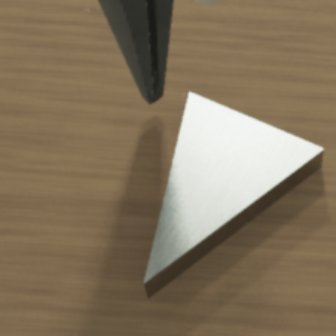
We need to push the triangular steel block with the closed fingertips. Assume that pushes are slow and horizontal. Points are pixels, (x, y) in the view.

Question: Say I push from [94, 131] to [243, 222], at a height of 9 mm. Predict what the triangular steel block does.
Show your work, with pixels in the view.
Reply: In the view, it goes mostly right.
The center of mass is at [222, 178].
The push's line passes below the center of mass.
Pushing right, below the center of mass, turns it counterclockwise.
Answer: It slides, and turns counterclockwise by about 40° (seen from above).
